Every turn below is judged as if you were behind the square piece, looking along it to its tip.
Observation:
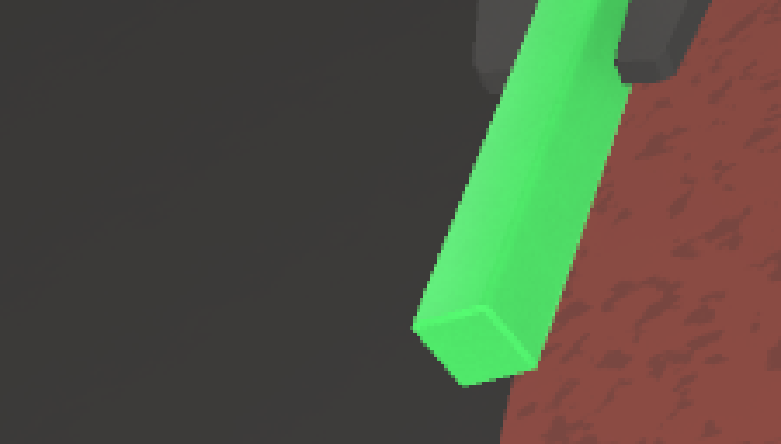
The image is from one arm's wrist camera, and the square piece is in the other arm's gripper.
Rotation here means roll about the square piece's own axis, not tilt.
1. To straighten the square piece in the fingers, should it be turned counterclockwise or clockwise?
Counterclockwise
